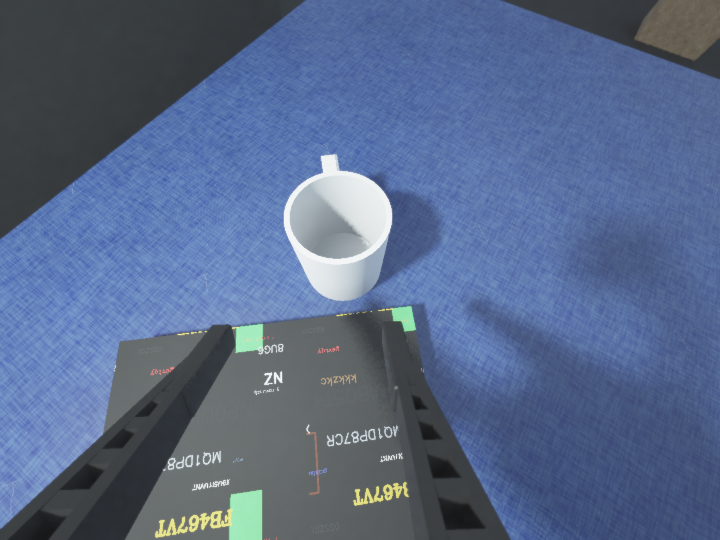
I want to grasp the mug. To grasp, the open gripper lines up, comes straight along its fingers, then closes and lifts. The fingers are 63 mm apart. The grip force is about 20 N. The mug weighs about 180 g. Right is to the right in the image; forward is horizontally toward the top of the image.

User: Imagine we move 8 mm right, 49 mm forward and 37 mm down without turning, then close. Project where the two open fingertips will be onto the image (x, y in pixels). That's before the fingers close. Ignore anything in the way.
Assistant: (285, 261) and (387, 260)

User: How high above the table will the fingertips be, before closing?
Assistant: 77 mm

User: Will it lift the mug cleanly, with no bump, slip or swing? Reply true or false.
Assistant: false

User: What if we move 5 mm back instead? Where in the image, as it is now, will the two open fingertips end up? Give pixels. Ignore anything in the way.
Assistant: (232, 346) and (382, 343)

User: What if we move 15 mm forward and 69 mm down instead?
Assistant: (279, 326) and (372, 324)

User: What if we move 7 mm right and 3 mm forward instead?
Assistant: (252, 327) and (398, 325)

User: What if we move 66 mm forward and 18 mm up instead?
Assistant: (242, 179) and (381, 178)

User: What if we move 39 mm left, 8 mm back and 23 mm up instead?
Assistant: (85, 348) and (273, 344)

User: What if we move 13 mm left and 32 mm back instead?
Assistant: (186, 419) and (350, 415)
